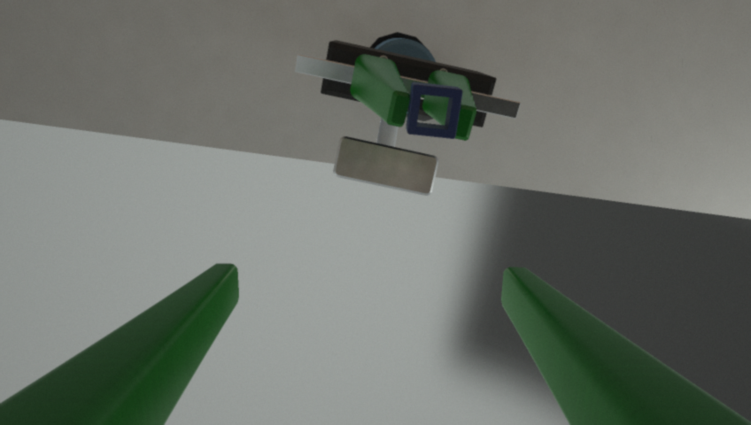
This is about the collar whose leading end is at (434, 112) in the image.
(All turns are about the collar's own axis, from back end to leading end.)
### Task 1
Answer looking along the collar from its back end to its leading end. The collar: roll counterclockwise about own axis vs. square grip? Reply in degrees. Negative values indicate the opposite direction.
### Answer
-5.8
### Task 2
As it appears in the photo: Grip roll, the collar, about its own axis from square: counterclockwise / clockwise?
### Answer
Counterclockwise
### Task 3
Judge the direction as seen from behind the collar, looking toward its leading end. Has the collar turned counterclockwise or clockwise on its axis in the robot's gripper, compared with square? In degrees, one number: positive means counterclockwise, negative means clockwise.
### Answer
-5.8
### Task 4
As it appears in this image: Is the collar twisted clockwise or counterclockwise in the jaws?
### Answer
Counterclockwise
